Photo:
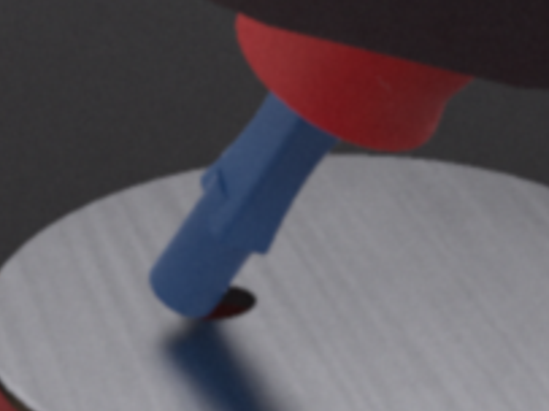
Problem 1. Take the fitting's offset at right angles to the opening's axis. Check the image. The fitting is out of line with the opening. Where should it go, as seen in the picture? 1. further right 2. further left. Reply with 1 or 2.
1

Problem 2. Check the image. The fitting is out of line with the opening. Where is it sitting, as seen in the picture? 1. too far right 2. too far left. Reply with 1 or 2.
2

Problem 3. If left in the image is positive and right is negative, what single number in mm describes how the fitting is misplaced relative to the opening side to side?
+3.3 mm

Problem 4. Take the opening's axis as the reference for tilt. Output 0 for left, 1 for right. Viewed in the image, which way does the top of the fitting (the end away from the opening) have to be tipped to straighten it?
0

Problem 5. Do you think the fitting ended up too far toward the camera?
Yes

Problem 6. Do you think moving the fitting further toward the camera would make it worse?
Yes

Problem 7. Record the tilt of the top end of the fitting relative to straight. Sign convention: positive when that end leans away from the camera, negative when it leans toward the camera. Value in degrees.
-17°
